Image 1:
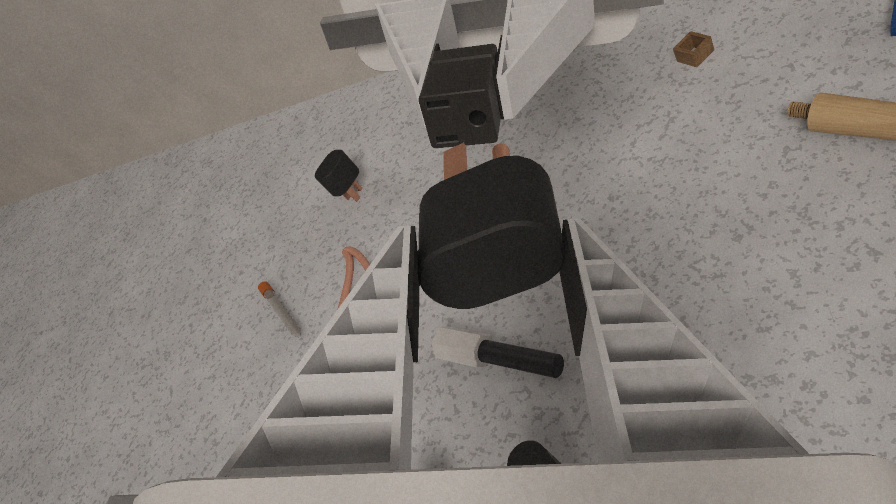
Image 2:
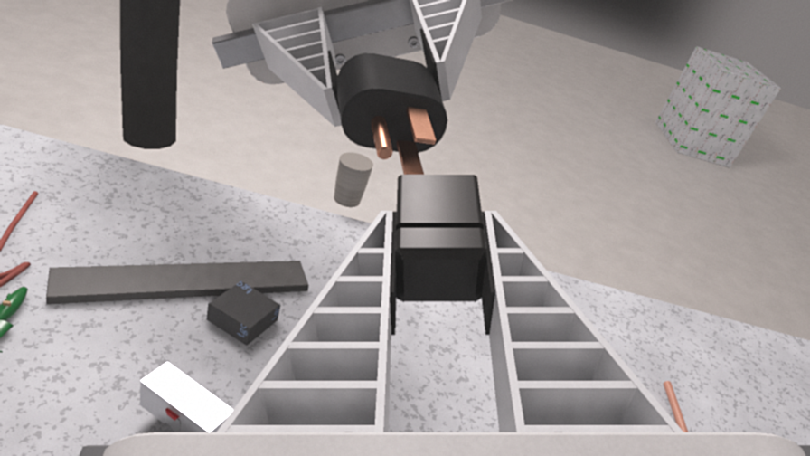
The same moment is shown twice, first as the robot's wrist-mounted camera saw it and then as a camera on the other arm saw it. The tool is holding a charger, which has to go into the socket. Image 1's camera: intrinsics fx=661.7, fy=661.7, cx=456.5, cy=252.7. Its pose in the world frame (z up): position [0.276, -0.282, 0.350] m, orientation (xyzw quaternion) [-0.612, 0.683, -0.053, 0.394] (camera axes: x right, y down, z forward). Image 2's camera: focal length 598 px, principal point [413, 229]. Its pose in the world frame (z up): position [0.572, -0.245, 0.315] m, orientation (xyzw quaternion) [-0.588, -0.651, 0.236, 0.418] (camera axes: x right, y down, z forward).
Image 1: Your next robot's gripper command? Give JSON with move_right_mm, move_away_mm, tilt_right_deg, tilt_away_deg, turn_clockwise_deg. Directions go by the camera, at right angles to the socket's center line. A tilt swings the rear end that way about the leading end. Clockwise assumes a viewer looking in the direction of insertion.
{"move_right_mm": -8.7, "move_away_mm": 3.5, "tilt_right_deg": -9, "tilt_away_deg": 3, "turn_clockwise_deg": 15}
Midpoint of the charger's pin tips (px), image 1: [481, 157]
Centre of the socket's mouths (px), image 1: [458, 120]
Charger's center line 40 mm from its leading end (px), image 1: [489, 256]
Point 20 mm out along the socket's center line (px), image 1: [449, 160]
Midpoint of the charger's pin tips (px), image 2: [403, 156]
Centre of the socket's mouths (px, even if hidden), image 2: [436, 201]
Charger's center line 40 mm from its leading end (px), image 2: [387, 90]
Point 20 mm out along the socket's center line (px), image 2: [434, 158]
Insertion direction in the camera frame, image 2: [0.00, 0.68, -0.73]
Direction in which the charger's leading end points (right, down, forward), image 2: [0.16, 0.67, -0.73]
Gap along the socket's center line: 21 mm
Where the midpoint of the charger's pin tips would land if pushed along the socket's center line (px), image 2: [402, 200]
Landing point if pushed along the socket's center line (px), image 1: [488, 116]
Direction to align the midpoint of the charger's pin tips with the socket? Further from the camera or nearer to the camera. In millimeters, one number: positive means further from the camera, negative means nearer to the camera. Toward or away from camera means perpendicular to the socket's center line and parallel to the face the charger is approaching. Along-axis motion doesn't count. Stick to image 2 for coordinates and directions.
0
